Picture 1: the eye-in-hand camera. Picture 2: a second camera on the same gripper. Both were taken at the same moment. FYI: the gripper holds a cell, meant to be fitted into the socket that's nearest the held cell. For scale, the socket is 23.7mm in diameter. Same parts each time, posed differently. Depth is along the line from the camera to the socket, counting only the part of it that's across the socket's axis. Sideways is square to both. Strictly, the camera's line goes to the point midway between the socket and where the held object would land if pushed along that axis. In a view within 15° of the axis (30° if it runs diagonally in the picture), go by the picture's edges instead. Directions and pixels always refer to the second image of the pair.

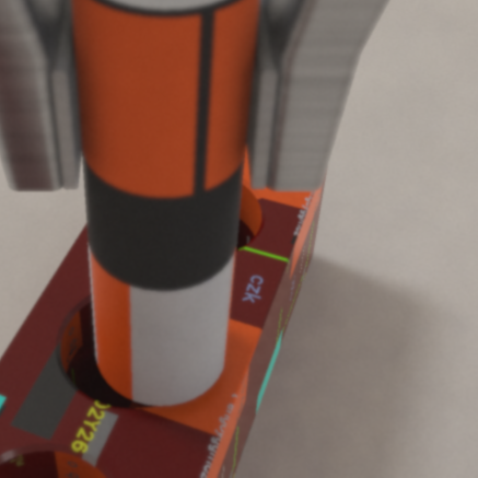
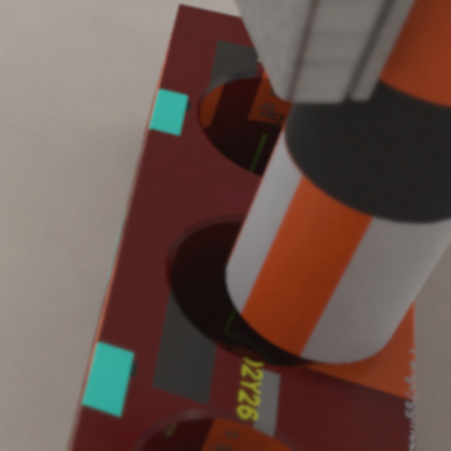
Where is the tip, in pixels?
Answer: (308, 295)
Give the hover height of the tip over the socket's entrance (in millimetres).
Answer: 2.0 mm

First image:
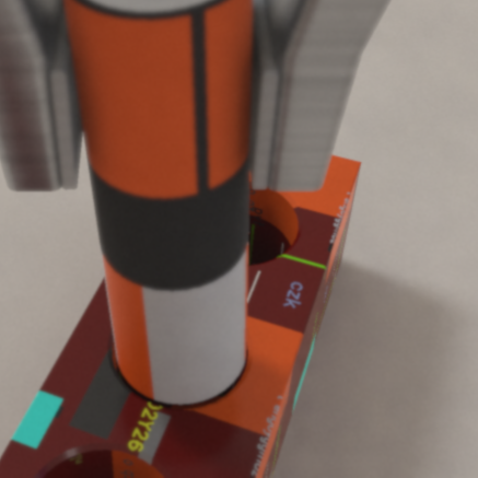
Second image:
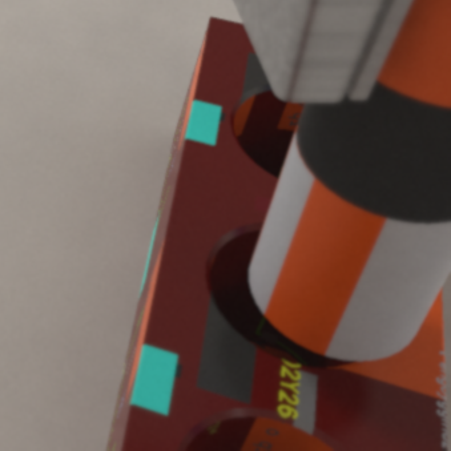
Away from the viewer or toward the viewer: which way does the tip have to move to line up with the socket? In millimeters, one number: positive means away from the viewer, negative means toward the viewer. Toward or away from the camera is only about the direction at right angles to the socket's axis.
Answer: +5.3
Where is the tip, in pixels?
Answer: (332, 293)
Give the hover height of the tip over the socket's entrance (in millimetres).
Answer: 8.8 mm

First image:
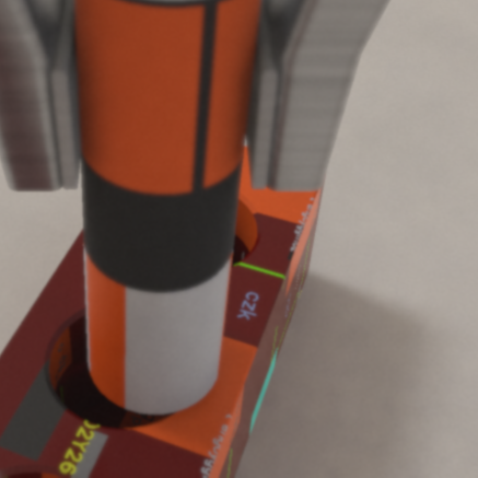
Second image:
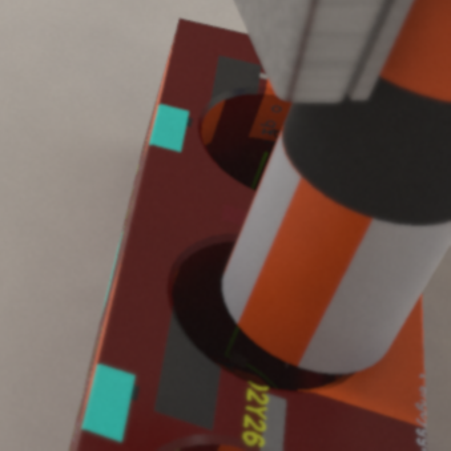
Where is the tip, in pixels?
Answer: (304, 306)
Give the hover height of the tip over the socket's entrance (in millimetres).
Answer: 0.4 mm
